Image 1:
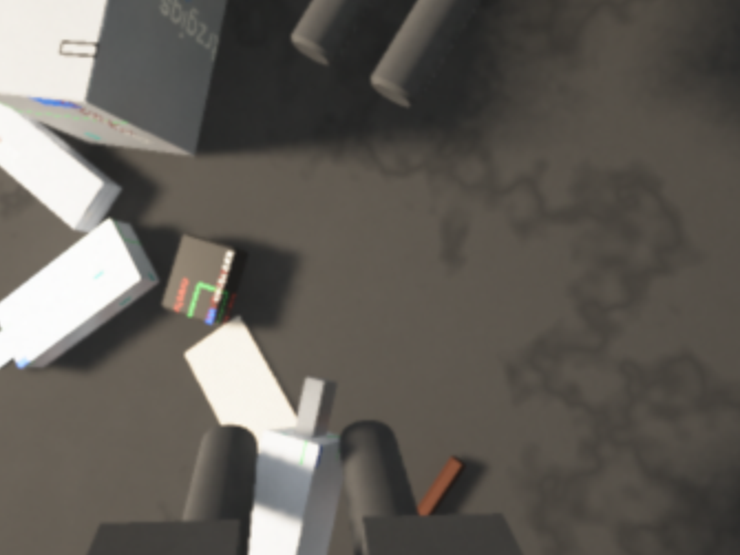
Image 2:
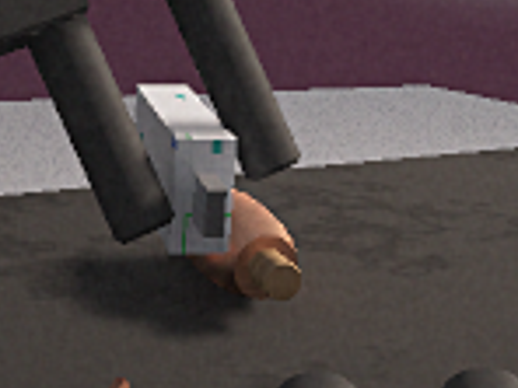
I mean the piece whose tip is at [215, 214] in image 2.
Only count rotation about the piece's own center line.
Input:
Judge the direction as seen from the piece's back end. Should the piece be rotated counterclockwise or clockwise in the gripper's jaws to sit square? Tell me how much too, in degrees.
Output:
Clockwise, 21 degrees
